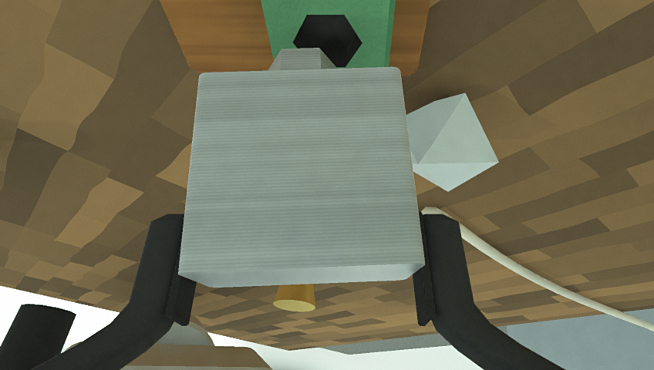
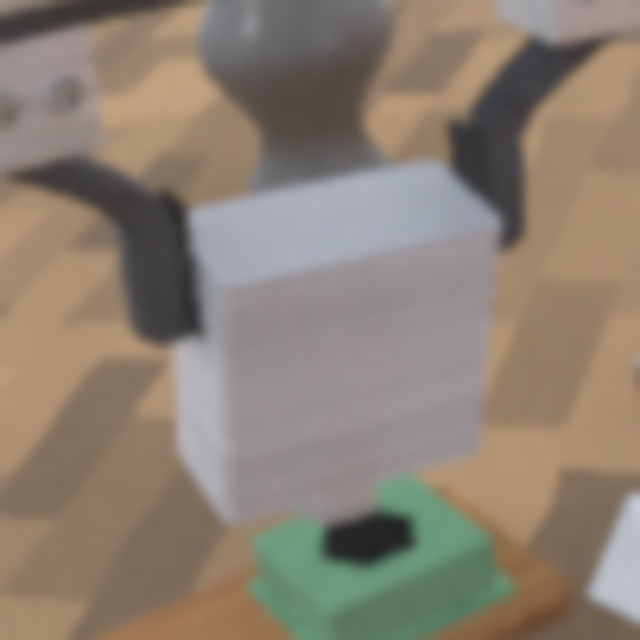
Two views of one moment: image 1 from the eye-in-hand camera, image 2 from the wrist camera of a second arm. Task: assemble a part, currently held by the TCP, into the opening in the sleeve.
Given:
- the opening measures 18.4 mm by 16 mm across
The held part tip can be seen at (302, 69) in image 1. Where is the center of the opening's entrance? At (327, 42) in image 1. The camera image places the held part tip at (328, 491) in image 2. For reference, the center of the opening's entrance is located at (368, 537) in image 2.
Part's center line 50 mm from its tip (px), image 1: (305, 275)
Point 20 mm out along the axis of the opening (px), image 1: (320, 97)
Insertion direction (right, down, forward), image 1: [0.07, -0.84, 0.53]
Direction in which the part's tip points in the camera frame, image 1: [-0.04, -0.93, 0.36]
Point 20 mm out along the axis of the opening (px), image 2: (348, 434)
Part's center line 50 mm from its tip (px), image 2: (335, 220)
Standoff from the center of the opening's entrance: 1.1 cm
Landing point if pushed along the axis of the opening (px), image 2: (340, 548)
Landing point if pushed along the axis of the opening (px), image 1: (307, 40)

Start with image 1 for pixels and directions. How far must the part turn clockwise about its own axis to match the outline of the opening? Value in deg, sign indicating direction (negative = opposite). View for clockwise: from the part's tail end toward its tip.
-3

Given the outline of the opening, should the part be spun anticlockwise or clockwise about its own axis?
Anticlockwise

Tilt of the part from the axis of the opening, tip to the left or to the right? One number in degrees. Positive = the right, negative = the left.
-8

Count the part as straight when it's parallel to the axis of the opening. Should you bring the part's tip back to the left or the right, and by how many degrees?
The right, 8°

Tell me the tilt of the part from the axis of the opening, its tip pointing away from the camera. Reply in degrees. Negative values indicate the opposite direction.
-10

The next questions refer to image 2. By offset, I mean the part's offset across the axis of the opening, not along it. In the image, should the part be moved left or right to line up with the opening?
Right

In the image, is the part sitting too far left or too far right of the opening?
Left
